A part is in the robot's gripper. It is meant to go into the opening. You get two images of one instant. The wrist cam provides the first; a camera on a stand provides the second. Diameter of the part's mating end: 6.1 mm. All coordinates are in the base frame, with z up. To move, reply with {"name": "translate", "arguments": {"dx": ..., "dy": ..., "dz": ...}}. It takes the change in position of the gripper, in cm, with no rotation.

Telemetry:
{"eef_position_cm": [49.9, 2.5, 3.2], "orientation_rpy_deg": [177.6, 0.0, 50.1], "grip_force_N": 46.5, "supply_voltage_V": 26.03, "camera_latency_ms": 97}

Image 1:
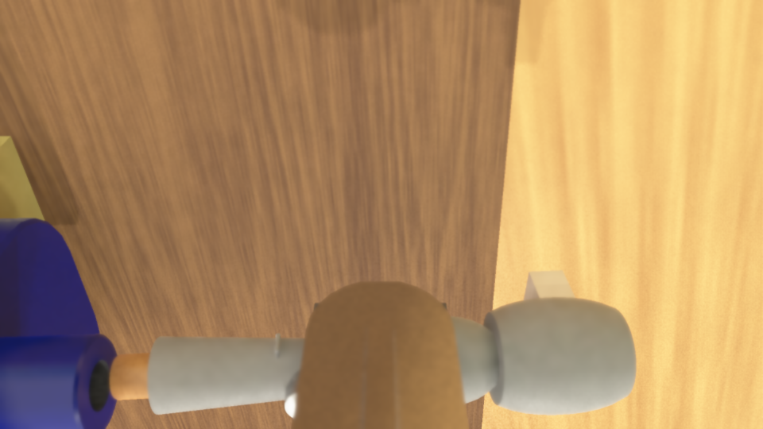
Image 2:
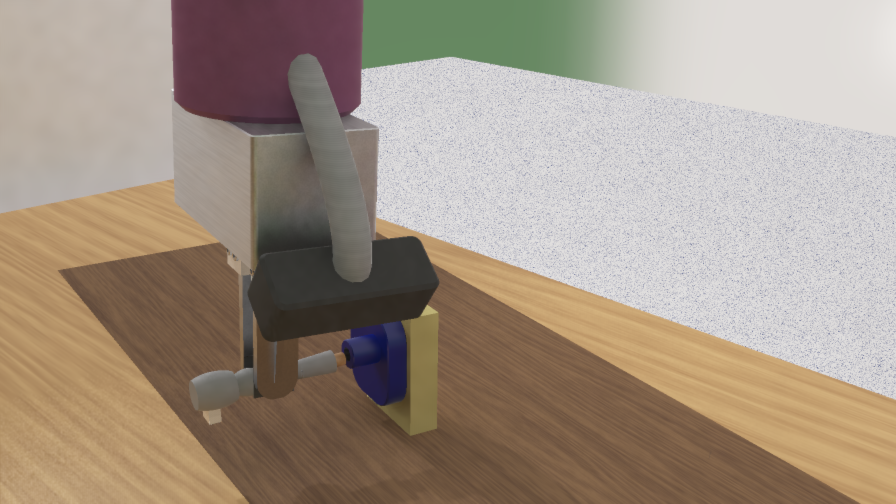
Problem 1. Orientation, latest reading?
[177.6, 0.0, 50.1]
